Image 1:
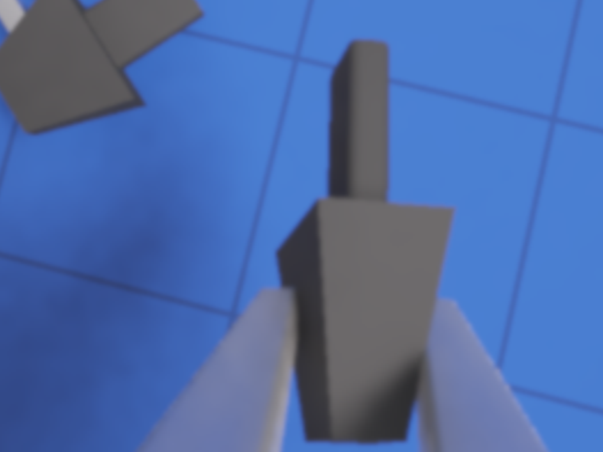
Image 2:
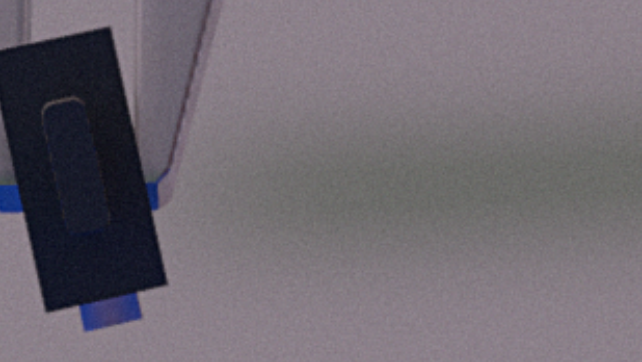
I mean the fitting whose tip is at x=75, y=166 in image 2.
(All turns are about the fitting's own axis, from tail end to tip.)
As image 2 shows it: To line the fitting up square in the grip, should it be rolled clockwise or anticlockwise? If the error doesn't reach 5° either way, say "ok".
clockwise
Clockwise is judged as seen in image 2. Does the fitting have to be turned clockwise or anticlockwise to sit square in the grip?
clockwise
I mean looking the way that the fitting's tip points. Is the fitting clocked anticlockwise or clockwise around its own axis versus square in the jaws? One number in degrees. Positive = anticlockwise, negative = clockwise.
-12
